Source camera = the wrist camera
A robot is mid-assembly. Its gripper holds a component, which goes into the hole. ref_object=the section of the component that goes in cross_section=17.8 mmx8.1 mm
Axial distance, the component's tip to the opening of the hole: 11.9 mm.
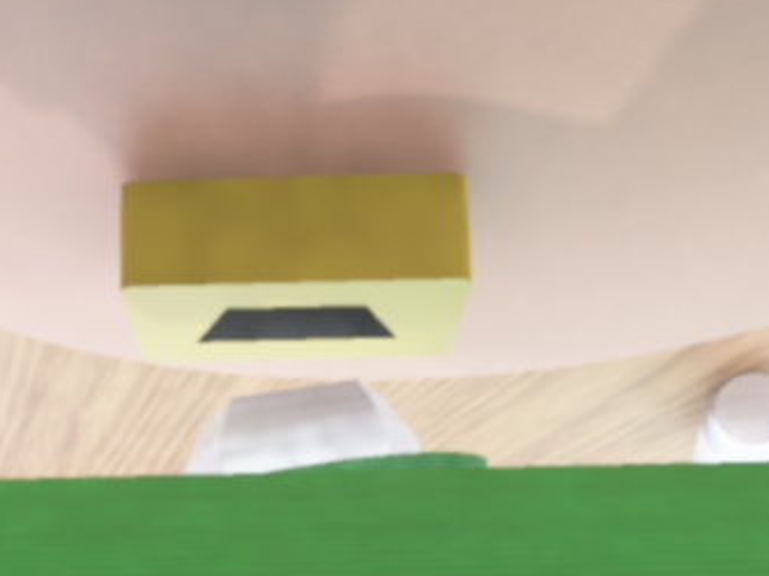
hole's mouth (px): (296, 324)
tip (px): (293, 400)
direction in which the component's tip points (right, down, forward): [-0.16, -0.97, 0.17]
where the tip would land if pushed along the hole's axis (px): (290, 245)
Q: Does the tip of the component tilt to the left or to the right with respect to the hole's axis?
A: left
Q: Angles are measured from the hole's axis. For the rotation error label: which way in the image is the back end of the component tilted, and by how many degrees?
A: Right, 8°
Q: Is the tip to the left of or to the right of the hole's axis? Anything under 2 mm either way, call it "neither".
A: neither
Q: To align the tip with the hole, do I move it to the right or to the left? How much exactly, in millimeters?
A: right, 0.4 mm
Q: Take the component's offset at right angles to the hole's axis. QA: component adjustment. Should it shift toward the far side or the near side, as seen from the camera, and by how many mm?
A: Far side, 16.5 mm
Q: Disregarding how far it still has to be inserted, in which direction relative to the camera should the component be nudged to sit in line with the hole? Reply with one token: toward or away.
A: away
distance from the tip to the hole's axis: 16.5 mm
